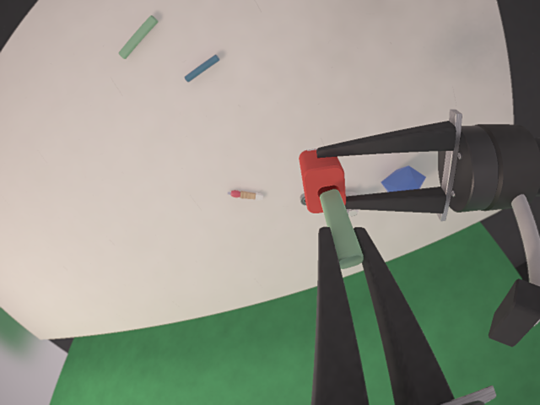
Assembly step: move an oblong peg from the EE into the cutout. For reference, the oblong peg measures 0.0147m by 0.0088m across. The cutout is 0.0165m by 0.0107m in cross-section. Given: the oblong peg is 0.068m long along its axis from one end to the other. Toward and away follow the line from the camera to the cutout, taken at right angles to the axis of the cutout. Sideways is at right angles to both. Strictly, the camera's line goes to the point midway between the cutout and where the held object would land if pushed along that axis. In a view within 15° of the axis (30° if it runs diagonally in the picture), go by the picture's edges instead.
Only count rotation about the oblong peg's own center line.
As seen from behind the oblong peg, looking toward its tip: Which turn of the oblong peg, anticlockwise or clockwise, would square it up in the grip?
clockwise
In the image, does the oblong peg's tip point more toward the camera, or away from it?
away
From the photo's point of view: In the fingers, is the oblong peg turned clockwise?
no
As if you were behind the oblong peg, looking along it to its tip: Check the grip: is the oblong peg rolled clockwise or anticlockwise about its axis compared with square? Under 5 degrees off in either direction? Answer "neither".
anticlockwise
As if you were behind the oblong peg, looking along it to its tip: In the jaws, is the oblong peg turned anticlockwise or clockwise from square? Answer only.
anticlockwise
